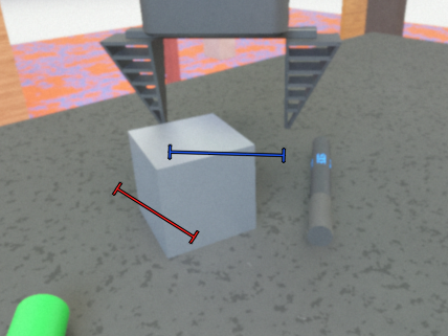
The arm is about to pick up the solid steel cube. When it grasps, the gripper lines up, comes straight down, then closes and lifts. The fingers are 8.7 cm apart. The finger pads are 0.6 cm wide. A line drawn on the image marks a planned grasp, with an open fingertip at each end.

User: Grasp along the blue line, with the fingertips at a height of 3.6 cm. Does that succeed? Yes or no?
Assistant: No
